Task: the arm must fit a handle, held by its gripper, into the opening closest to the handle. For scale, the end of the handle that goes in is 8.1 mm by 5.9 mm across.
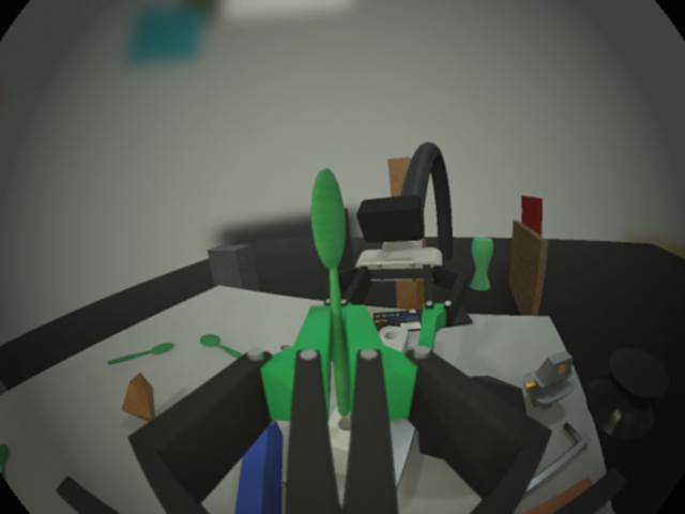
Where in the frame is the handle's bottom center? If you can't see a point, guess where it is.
[344, 413]

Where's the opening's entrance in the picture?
[348, 422]

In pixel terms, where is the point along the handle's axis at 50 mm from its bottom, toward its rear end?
[338, 333]

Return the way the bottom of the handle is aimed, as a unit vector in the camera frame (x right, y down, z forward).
[0.06, 0.99, 0.14]

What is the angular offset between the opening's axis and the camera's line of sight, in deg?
38°

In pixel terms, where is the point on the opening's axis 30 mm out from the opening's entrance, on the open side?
[342, 386]

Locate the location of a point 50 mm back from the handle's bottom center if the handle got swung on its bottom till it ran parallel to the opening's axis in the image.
[333, 339]

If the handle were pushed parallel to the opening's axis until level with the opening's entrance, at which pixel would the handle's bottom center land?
[346, 425]

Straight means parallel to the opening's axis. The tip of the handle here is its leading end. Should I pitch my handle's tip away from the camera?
Yes.

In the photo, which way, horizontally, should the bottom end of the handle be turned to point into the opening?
Right

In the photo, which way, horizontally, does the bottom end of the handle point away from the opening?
Left

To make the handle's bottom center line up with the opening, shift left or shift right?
right

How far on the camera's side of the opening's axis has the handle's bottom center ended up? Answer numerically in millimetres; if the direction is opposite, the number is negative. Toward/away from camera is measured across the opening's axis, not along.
2.0

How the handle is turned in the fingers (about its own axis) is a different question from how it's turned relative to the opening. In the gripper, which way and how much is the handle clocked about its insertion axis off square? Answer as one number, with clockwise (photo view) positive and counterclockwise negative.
25°

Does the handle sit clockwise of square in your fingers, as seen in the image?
Yes
